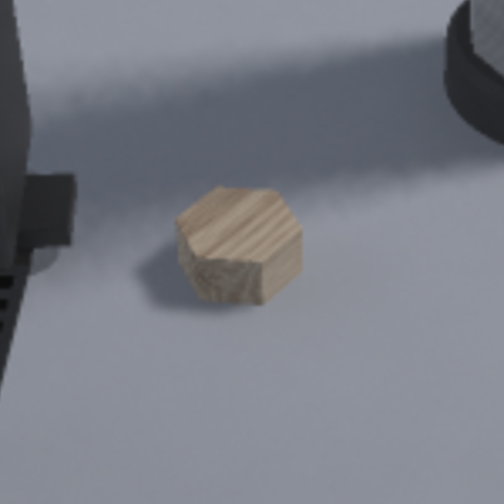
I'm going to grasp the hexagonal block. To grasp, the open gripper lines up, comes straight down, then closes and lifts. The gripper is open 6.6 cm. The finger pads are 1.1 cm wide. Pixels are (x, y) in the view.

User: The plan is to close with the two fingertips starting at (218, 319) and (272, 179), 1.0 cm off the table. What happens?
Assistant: It's held firmly, and lifts cleanly.
